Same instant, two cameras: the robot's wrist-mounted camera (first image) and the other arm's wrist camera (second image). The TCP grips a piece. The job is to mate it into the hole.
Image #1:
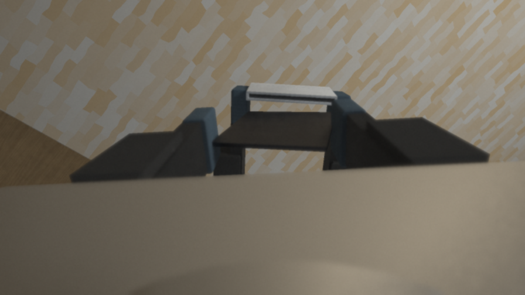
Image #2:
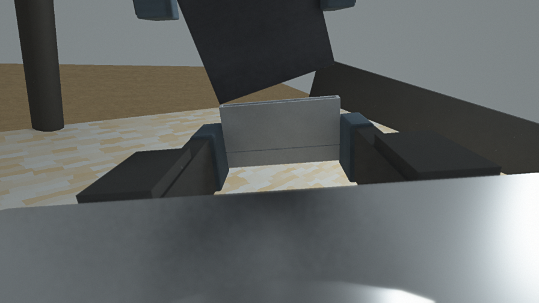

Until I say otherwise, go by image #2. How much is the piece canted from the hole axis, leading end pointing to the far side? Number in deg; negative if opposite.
1
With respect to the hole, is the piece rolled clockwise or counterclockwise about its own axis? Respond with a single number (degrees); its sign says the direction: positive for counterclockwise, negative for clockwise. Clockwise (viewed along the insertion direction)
7
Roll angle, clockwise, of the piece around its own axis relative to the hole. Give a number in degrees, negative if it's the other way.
-7
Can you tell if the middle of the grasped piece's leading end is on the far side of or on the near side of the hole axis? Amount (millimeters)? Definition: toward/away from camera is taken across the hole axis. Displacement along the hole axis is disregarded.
6.8 mm to the near side
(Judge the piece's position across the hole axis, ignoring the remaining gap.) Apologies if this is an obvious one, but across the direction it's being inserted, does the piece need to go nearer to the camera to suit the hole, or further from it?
further
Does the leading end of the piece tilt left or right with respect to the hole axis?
Right
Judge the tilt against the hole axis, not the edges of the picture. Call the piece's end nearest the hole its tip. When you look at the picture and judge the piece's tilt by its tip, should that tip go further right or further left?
The tip should go further left.
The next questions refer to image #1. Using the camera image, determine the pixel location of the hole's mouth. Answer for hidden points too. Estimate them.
(291, 98)
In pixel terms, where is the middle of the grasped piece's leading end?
(290, 113)
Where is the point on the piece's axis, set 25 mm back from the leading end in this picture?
(280, 126)
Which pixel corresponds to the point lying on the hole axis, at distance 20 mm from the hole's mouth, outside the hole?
(292, 106)
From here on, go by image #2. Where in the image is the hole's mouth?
(278, 101)
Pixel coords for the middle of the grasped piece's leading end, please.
(276, 84)
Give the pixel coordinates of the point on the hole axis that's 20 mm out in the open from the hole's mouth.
(275, 56)
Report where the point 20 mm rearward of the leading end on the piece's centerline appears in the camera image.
(261, 36)
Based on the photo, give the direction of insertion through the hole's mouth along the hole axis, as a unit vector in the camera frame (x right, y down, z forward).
[0.08, 0.91, 0.40]
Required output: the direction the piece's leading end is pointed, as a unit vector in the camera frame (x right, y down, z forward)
[0.31, 0.86, 0.41]
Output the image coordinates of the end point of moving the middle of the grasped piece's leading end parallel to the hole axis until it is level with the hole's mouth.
(278, 105)
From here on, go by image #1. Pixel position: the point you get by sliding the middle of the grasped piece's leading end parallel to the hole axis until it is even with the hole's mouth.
(289, 109)
